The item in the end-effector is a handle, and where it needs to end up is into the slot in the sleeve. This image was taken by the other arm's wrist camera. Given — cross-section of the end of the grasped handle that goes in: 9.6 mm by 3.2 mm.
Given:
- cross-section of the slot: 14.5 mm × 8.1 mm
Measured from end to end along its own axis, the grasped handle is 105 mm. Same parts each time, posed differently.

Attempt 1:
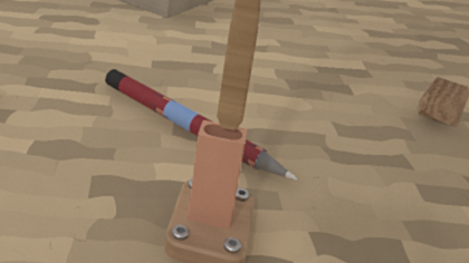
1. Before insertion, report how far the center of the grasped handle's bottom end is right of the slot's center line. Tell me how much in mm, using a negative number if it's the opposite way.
1.7
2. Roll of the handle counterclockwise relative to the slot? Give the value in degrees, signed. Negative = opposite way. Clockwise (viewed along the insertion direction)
0
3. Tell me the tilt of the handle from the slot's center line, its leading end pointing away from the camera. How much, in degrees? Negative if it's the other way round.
0
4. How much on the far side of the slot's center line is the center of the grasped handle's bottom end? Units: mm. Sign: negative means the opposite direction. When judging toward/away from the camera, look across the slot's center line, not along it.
-0.3
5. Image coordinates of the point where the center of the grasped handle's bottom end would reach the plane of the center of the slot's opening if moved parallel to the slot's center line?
(227, 133)
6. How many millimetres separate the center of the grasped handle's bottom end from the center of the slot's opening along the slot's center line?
2.4 mm

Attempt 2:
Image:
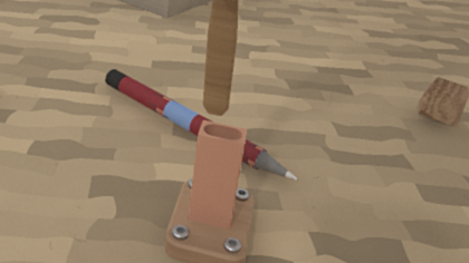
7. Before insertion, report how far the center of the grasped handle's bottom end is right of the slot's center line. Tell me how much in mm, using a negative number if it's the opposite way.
-3.9
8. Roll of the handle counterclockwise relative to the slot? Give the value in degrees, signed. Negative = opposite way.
0
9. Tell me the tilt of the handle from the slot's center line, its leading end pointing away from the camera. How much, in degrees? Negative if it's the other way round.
20
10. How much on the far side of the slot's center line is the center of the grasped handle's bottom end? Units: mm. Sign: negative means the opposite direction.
2.7
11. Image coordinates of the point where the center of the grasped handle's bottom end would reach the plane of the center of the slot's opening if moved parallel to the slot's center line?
(213, 126)
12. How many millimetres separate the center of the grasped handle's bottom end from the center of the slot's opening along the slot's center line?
5.8 mm

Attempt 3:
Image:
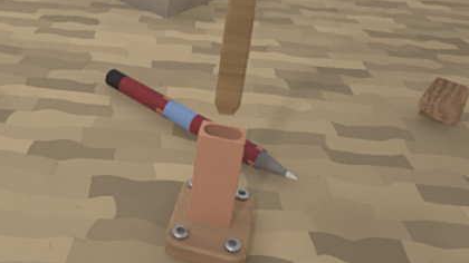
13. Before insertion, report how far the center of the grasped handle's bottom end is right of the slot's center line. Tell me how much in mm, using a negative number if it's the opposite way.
0.1
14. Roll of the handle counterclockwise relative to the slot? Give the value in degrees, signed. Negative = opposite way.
10
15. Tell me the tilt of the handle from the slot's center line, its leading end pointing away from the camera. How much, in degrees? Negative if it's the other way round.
2
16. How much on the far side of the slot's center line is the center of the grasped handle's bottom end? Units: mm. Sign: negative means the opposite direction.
2.8
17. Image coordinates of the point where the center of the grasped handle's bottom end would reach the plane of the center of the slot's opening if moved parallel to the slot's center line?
(223, 127)
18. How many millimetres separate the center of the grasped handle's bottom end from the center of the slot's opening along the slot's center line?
6.3 mm

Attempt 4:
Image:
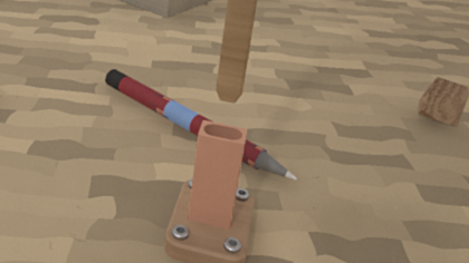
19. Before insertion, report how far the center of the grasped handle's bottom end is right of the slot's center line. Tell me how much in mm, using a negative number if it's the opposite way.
0.0
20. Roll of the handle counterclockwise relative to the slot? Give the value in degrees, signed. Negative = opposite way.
0
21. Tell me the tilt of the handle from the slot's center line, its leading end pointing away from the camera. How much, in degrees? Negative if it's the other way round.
0
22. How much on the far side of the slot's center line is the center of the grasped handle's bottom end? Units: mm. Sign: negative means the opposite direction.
0.0
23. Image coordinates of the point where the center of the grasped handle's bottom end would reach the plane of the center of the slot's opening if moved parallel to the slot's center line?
(223, 131)
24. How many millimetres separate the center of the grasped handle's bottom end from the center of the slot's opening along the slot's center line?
13.3 mm

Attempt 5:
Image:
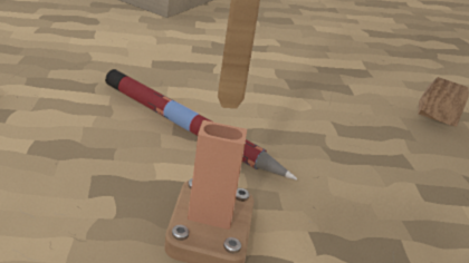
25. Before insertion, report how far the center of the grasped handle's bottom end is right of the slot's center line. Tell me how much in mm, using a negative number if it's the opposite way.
0.9
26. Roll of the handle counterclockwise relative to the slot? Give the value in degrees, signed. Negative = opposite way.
14
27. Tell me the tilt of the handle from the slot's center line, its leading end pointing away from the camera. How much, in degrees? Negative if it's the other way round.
0
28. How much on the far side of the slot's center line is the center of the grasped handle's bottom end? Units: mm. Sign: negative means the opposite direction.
-1.4
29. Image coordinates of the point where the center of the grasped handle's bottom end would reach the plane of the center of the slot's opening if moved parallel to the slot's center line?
(225, 134)
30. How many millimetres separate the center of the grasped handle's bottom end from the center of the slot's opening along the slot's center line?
11.7 mm

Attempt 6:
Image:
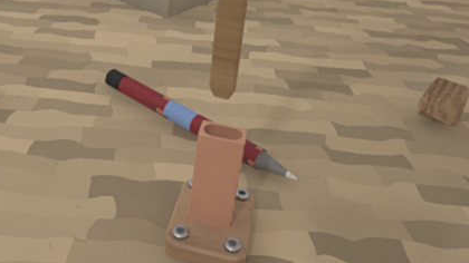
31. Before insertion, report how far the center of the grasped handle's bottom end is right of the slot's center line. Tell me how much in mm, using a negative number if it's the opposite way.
-2.4
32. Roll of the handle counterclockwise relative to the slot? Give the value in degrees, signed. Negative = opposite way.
-2
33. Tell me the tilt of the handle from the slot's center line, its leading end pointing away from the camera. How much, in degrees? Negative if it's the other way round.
8
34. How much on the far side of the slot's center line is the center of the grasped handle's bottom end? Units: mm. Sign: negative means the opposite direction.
0.2
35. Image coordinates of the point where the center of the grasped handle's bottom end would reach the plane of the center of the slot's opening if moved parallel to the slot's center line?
(216, 130)
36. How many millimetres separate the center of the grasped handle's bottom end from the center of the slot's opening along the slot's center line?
14.4 mm
